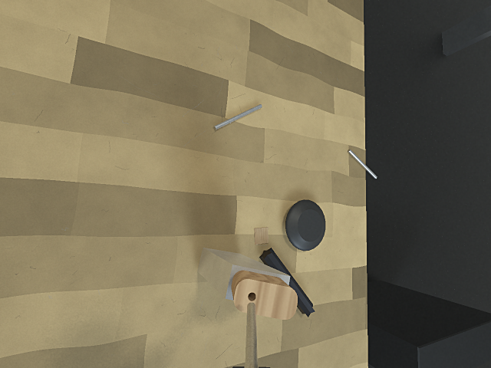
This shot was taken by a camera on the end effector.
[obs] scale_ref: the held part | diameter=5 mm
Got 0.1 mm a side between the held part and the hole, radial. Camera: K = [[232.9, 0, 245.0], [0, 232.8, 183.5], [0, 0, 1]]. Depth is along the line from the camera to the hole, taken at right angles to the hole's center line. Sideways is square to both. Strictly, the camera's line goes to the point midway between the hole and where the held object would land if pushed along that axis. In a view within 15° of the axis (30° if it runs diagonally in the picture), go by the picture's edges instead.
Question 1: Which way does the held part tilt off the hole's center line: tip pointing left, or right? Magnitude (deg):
right, 11°
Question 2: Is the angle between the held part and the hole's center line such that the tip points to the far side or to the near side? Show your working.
Tip at [251, 306]
30 mm back along its center line: [251, 342]
If it were straight, that would be at [260, 329]
The difference has a component of 7.3 px to the far side
At about 2.37 px/mm, that's 7.3 / 2.37 = 3.1 mm
Its rear end leans asin(3.1 / 30) = 6° that way, so its tip points to the near side
So: near side
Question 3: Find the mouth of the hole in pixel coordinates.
[251, 296]
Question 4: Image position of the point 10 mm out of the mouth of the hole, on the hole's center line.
[254, 301]
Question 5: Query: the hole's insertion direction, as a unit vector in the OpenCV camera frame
[-0.11, 0.17, 0.98]
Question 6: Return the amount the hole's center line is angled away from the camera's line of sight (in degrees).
18°
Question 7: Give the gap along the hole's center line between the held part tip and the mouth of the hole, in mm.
15.4 mm
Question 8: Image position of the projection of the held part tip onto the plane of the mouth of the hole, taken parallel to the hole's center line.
[248, 298]
